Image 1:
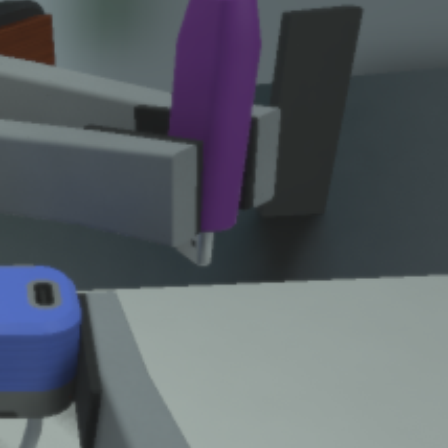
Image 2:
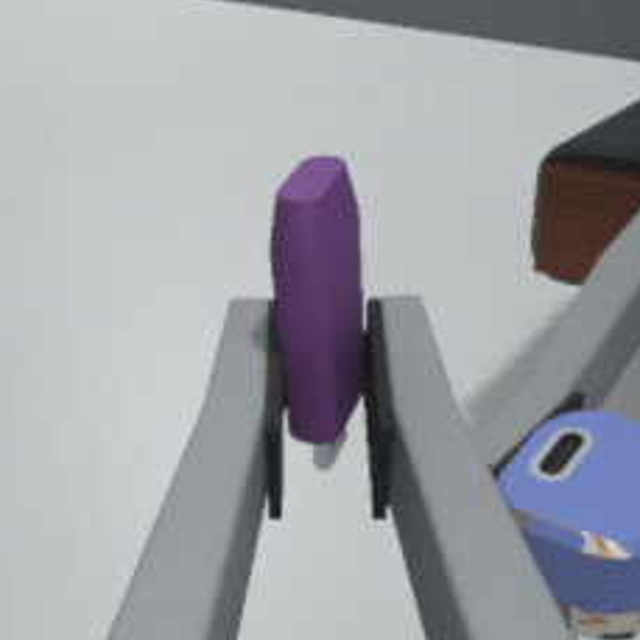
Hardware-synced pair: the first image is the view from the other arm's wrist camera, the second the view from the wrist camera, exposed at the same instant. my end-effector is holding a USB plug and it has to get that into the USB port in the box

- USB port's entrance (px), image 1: (43, 293)
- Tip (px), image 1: (193, 256)
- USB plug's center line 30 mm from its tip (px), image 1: (214, 63)
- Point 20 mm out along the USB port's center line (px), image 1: (49, 163)
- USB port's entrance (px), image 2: (561, 453)
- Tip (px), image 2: (331, 452)
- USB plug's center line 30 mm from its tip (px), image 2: (316, 251)
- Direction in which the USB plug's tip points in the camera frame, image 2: [0.12, 0.76, 0.64]
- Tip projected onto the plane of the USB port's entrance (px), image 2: (331, 453)
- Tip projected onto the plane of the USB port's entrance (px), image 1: (192, 258)
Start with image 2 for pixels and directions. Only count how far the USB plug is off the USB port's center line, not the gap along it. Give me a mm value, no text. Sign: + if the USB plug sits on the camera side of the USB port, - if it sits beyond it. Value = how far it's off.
-2.2
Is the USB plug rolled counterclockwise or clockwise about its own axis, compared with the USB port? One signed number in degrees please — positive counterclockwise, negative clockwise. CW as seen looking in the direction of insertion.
16
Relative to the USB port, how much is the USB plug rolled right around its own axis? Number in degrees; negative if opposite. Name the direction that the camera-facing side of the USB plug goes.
16
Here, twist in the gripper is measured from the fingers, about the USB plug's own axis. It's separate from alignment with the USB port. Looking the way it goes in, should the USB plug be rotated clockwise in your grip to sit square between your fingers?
No
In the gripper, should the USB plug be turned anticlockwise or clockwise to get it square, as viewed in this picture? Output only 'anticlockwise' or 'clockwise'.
anticlockwise
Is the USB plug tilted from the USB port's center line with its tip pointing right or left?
Left
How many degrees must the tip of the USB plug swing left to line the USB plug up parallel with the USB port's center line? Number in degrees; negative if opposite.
-3
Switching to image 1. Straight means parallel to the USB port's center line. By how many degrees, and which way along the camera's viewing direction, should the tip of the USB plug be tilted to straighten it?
2° toward the camera
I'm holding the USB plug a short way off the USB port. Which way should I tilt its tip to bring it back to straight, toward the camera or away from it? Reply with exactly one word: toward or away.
toward
